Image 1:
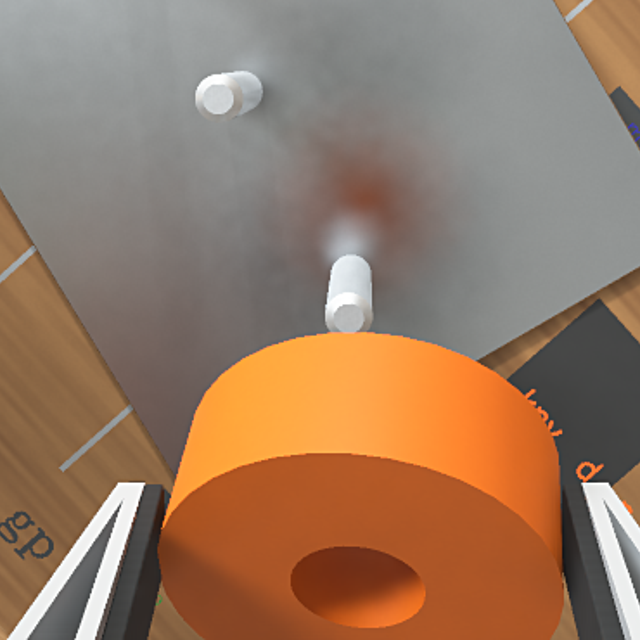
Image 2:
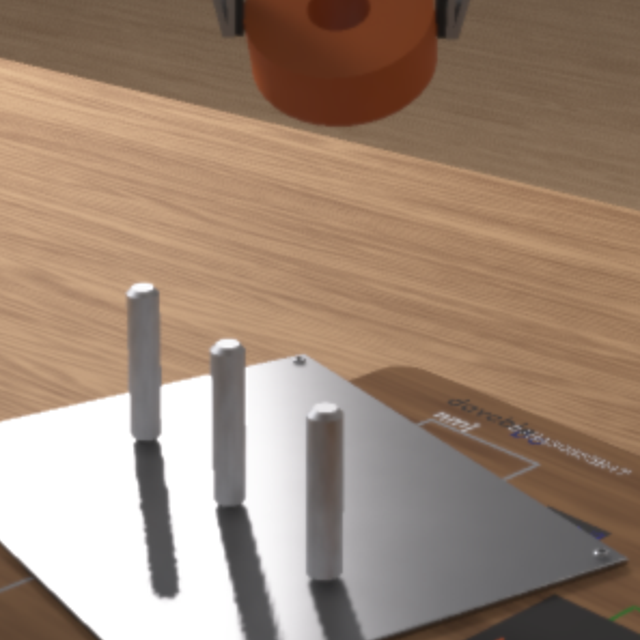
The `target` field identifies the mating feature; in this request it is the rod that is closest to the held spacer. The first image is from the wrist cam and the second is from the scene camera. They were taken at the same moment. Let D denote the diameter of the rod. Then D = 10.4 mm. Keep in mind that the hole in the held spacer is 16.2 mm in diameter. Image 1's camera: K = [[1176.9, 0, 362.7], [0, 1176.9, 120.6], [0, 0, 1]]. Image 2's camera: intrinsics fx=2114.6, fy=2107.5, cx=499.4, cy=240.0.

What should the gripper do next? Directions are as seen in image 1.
Swing the held spacer's back end 6° right and 31° up in the image, pivoting on its leading end. Shift the held spacer 4.4 mm left and 2.9 mm down in the image. Then slide it straight on.
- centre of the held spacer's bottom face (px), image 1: (373, 463)
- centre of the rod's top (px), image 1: (348, 318)
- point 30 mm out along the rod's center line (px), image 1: (346, 353)
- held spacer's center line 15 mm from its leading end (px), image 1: (360, 563)
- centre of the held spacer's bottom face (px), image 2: (344, 58)
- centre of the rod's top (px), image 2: (325, 407)
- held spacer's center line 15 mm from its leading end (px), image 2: (339, 17)
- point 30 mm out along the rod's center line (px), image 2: (326, 306)
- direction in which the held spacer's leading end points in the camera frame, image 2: [0.03, 0.63, 0.78]
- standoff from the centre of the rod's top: 98.3 mm
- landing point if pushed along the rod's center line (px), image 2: (341, 403)
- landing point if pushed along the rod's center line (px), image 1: (369, 305)
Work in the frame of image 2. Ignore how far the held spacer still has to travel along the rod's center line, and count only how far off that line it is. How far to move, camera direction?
3.0 mm toward the camera.
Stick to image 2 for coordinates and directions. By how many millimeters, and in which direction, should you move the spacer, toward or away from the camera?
3.0 mm toward the camera
